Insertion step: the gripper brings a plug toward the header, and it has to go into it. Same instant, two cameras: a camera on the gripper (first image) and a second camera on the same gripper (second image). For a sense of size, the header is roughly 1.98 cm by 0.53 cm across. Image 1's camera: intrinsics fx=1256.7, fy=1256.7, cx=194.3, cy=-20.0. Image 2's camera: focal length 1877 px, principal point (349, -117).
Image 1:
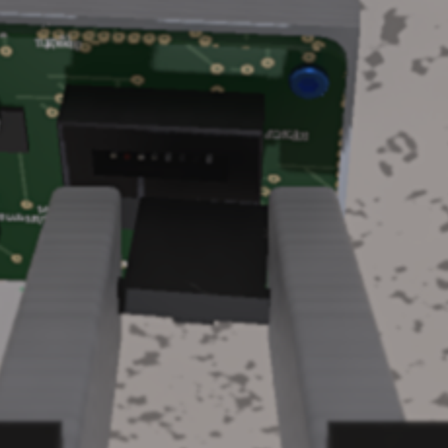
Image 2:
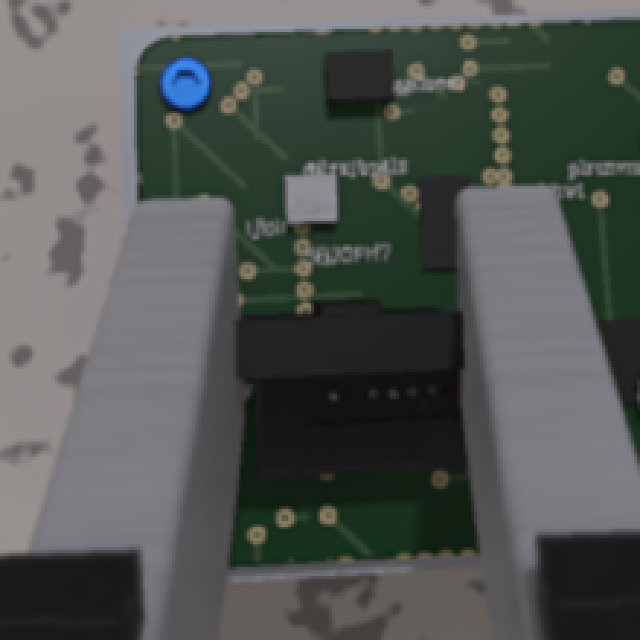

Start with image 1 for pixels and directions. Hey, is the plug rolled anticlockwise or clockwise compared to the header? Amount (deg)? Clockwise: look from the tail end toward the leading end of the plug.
clockwise, 0.4°

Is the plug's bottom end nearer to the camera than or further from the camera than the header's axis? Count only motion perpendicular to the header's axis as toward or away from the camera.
further

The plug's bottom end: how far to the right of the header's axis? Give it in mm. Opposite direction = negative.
7.3

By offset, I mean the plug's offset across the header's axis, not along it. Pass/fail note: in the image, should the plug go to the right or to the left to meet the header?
To the left

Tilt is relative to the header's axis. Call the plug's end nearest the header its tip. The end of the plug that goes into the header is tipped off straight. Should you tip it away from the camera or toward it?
toward

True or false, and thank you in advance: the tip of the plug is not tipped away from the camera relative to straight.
False
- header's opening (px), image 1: (160, 165)
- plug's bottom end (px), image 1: (205, 210)
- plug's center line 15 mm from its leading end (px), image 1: (195, 287)
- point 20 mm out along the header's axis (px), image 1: (144, 274)
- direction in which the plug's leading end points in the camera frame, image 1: [0.10, -0.54, 0.83]
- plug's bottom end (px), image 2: (335, 334)
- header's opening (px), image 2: (404, 392)
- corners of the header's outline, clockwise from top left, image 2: (303, 370), (500, 360), (504, 415), (306, 425)
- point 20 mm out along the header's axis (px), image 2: (425, 395)
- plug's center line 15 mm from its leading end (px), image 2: (348, 342)
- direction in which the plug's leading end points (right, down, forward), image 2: [-0.08, 0.18, 0.98]
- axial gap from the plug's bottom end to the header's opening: 2.8 mm
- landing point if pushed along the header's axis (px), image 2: (333, 334)
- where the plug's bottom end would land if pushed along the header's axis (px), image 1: (207, 196)

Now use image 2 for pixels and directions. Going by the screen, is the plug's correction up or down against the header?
The correction is down on the screen.

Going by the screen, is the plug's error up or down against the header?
The error is up on the screen.
